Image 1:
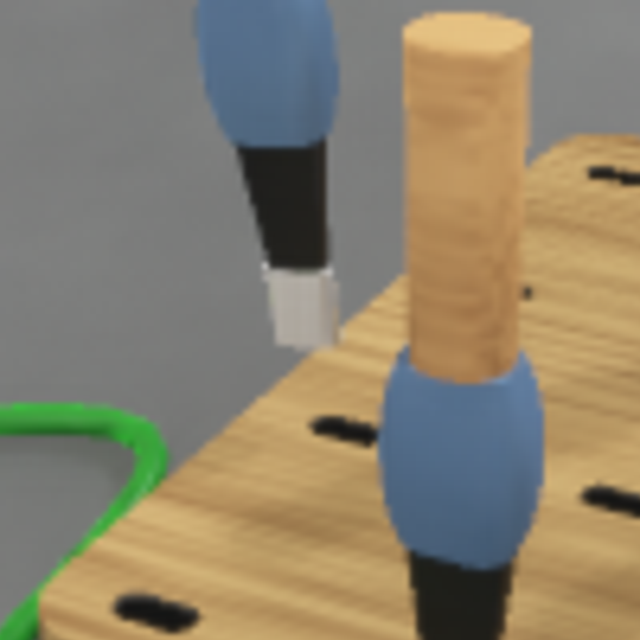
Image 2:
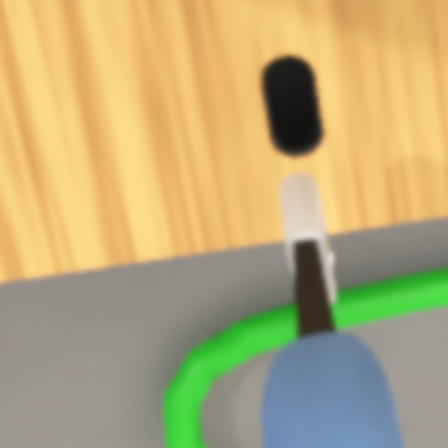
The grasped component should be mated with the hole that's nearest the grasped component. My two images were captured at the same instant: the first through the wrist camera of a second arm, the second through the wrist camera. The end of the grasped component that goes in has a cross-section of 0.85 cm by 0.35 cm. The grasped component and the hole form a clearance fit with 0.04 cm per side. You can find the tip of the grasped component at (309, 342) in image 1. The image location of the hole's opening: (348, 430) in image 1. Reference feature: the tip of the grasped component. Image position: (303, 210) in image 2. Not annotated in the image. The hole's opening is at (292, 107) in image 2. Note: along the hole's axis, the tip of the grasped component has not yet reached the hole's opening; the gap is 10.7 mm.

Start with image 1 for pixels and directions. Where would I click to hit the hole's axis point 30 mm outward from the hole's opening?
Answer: (344, 205)
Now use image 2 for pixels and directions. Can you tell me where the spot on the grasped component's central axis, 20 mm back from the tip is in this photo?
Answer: (321, 341)
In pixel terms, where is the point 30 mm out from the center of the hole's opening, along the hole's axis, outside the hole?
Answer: (309, 257)
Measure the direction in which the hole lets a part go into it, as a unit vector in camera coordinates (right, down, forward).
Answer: [-0.09, -0.63, 0.77]
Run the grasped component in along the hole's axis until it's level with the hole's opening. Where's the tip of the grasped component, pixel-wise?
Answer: (297, 159)
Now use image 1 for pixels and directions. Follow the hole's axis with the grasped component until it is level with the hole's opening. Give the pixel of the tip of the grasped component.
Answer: (311, 419)
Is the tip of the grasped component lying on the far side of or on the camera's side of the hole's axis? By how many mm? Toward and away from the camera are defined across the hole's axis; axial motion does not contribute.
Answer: 2.9 mm to the far side
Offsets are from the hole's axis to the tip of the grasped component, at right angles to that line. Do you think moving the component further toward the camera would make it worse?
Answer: No
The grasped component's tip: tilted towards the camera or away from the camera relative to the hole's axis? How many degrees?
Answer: 3° towards
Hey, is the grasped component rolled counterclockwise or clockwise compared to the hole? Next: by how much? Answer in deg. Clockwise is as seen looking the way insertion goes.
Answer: 2° counterclockwise
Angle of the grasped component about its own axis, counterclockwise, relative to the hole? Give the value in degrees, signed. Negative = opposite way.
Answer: 2
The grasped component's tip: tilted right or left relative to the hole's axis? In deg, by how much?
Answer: 6° right
